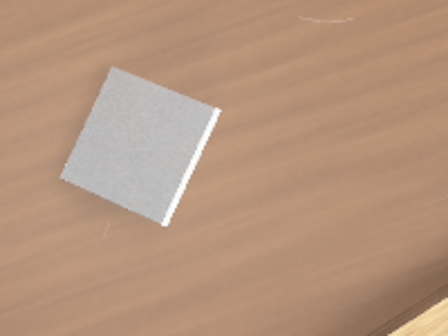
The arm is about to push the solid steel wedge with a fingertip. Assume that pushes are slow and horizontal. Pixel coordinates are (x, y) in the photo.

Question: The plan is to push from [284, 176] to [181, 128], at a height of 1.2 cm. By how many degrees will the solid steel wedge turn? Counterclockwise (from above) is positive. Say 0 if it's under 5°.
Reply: 21
